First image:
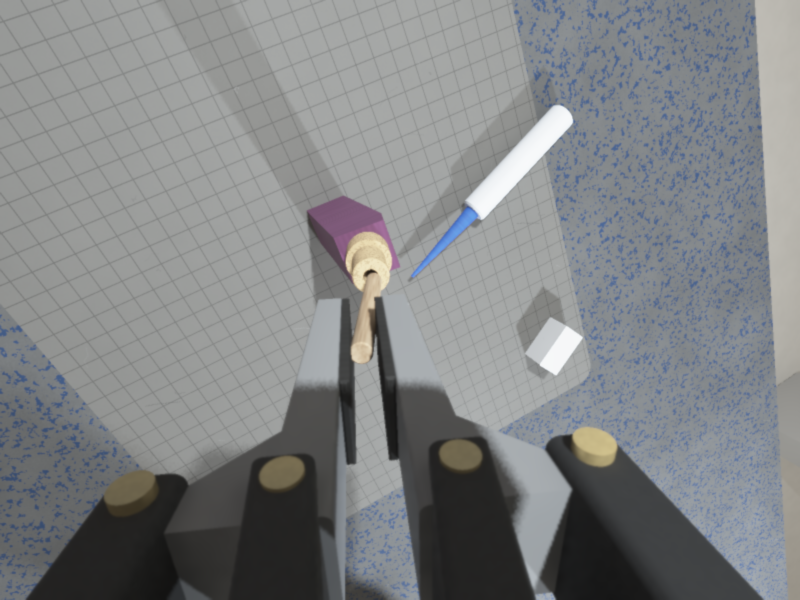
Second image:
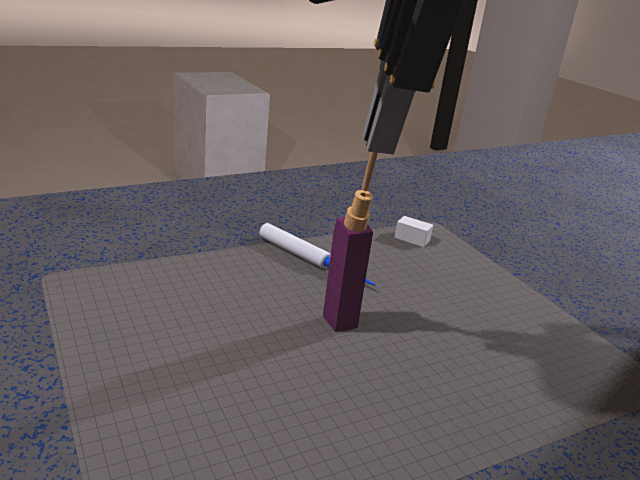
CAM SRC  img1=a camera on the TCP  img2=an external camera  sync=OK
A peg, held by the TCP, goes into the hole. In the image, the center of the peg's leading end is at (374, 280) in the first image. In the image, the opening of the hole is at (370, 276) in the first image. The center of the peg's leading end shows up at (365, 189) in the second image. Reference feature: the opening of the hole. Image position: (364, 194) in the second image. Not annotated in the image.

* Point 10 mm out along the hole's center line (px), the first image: (372, 288)
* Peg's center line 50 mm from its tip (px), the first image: (361, 352)
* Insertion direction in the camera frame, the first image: [-0.11, -0.39, 0.91]
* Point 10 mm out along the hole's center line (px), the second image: (367, 182)
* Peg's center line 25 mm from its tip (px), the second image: (372, 159)
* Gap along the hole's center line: 3.9 mm
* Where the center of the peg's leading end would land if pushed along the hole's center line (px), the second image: (363, 194)
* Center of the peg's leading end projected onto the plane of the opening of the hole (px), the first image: (373, 275)
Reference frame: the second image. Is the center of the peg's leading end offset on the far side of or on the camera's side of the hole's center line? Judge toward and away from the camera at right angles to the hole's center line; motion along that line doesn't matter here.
Far side
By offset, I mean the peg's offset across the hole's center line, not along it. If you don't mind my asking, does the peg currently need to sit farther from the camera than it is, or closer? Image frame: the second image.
closer
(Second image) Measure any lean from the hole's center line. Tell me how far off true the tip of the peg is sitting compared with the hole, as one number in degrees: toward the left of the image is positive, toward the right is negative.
-2°
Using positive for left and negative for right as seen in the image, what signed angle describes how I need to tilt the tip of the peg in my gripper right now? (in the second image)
2°
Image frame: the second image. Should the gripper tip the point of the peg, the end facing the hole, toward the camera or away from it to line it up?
Toward the camera
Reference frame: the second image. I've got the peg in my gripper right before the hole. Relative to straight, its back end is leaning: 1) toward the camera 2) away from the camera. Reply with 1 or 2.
1
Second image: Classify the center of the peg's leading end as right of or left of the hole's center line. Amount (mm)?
Left, 0.5 mm
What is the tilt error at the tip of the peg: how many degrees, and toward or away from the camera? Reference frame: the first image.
5° away from the camera
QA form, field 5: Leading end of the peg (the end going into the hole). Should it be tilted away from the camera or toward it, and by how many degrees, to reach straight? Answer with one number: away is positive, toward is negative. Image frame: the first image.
-5°
